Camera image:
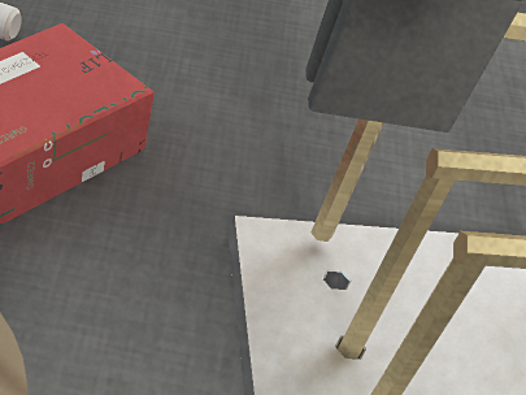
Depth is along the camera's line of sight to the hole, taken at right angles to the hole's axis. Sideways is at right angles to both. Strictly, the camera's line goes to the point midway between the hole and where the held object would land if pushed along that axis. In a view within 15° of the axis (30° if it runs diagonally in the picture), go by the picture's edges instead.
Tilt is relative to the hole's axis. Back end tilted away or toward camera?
away

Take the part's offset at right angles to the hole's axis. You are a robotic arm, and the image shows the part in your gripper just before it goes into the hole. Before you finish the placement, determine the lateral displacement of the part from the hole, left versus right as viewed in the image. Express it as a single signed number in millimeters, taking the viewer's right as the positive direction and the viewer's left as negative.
-6 mm

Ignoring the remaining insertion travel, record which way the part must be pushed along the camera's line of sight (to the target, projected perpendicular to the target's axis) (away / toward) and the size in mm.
Toward, 7 mm

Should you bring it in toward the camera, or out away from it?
In toward the camera

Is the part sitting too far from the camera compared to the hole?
Yes
